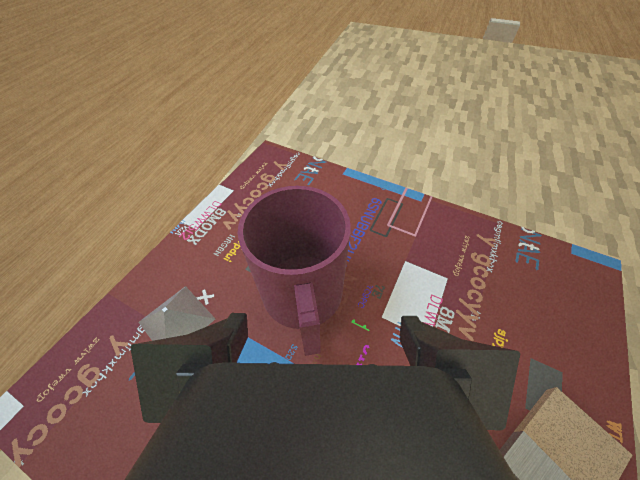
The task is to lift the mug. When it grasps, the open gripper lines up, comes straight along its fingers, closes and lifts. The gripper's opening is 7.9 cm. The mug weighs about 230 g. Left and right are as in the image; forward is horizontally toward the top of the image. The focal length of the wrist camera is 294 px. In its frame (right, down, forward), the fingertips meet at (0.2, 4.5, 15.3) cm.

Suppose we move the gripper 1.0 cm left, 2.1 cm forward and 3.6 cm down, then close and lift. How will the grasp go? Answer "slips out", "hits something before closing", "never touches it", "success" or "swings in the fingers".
success
